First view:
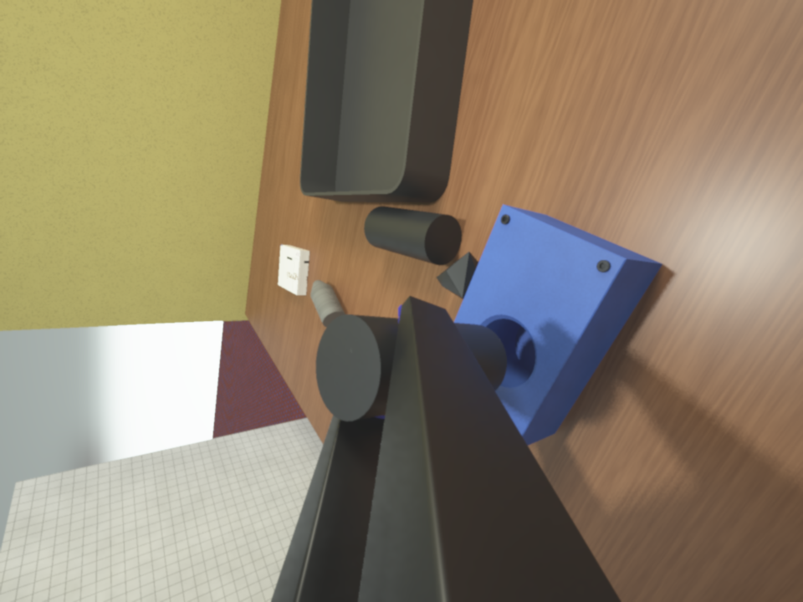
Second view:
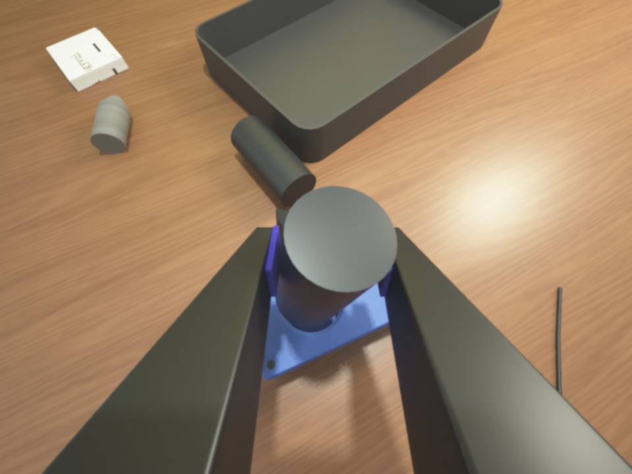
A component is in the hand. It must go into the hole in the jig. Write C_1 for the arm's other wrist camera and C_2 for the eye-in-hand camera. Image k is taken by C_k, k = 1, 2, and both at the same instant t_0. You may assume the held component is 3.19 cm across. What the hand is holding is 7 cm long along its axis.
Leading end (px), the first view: [473, 360]
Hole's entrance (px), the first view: [502, 353]
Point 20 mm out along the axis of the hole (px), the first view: [473, 358]
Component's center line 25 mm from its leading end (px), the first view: [438, 362]
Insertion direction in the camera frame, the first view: [0.78, -0.02, 0.62]
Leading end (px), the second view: [307, 294]
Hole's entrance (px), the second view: [311, 301]
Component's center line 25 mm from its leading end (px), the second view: [315, 280]
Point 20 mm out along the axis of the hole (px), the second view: [310, 292]
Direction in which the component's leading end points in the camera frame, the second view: [-0.17, 0.40, 0.90]
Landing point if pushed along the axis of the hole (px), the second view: [309, 302]
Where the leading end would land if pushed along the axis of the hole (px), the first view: [501, 355]
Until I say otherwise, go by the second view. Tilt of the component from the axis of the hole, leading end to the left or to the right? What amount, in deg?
10° left
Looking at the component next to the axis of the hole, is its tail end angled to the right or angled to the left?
Right
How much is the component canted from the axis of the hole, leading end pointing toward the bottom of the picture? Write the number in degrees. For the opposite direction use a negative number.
0
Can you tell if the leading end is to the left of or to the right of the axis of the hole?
Left
